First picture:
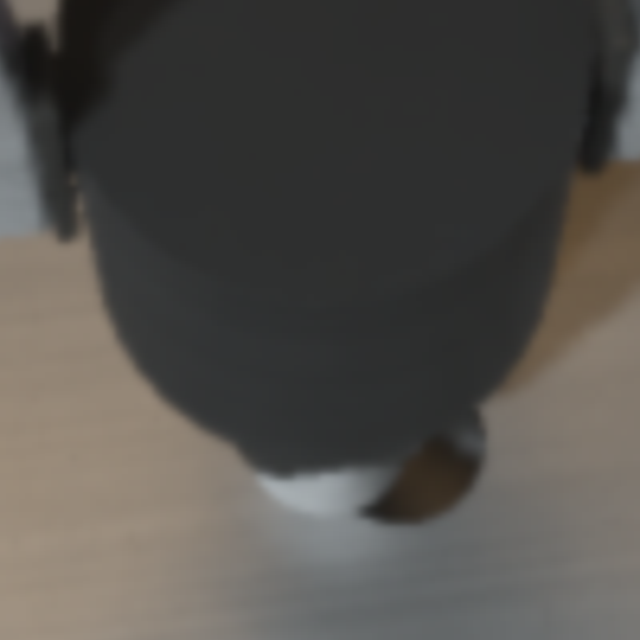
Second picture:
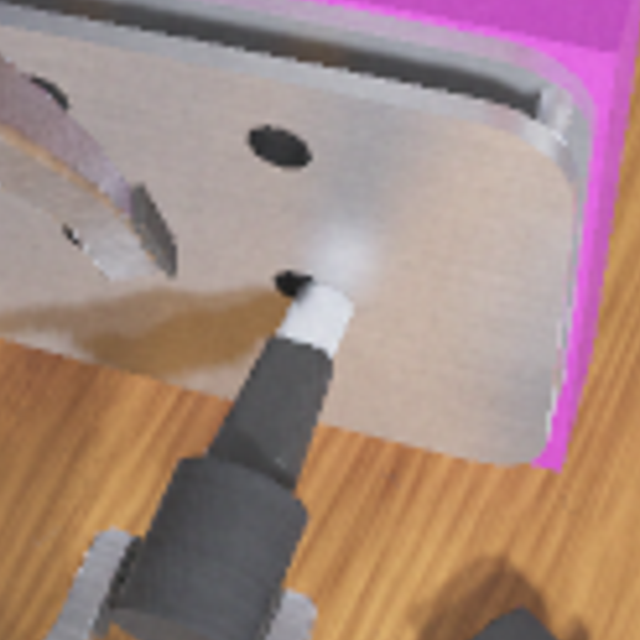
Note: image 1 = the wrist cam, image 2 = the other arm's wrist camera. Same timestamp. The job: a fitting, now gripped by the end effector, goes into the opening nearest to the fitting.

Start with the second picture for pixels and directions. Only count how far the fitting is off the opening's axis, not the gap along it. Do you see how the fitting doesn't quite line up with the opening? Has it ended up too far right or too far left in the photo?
It's ended up too far right.
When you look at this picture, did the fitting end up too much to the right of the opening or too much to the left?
right
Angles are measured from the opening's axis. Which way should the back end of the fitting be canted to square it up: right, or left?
It should be canted right.
